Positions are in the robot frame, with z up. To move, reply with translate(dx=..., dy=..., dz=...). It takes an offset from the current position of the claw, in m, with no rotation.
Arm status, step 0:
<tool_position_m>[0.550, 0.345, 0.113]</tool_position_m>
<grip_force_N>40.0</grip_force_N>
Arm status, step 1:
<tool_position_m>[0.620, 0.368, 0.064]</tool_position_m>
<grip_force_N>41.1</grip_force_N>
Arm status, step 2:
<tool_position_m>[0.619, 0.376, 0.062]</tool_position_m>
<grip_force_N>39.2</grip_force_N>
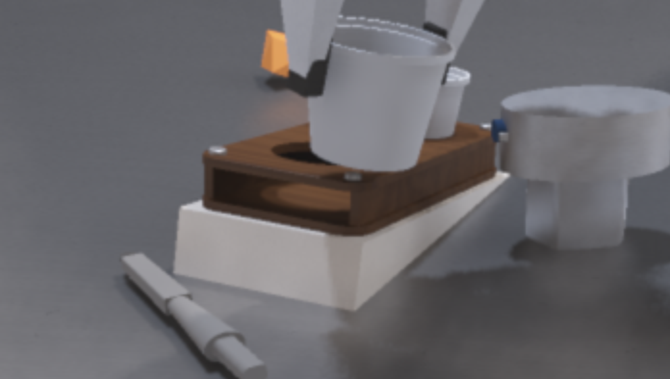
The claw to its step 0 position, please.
translate(dx=-0.069, dy=-0.031, dz=0.051)
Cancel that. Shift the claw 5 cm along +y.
translate(dx=0.000, dy=0.050, dz=0.000)
